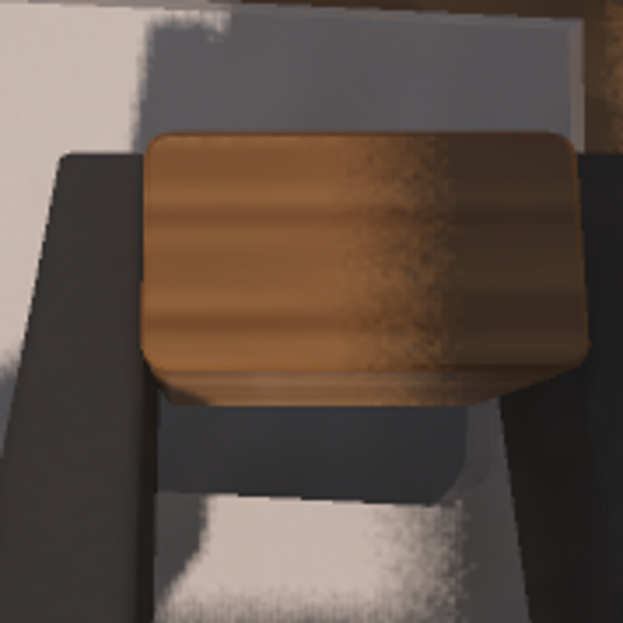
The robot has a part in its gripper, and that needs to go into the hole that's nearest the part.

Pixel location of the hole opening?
(295, 356)
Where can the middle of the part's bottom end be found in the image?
(323, 315)
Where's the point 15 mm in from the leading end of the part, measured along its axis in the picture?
(349, 272)
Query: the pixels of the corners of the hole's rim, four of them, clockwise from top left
(101, 211), (501, 232), (501, 510), (80, 487)
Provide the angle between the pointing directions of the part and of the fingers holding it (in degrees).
66
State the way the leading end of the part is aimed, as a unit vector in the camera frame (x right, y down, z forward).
[0.00, 0.25, 0.97]
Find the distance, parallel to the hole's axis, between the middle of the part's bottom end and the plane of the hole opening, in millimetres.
Can't tell exactly from nearly end-on: about 0 to 10 mm. A side view would settle it.
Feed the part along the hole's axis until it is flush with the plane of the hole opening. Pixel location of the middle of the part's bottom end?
(314, 333)
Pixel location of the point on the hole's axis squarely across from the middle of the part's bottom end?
(302, 341)
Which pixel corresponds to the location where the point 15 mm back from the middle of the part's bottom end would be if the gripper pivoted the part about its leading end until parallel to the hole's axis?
(348, 265)
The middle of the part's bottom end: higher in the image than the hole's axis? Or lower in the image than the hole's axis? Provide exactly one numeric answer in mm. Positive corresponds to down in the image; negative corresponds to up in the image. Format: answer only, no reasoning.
-1.4
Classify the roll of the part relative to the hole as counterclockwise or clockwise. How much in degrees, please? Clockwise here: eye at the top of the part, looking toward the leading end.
3° counterclockwise
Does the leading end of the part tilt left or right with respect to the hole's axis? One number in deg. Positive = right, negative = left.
0
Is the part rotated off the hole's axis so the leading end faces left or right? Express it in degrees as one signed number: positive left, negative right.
0
